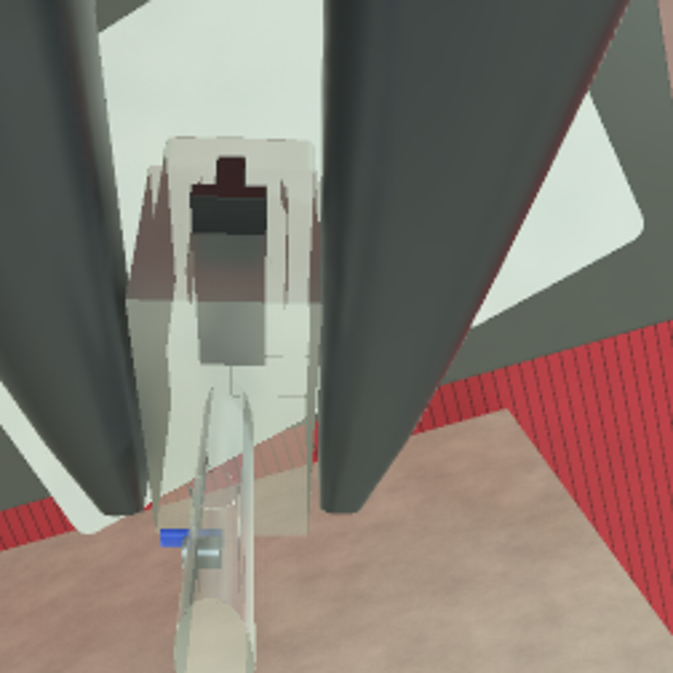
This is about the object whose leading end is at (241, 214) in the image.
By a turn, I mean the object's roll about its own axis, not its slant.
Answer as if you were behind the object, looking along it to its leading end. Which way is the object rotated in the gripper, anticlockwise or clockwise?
clockwise
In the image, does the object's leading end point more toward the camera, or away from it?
away
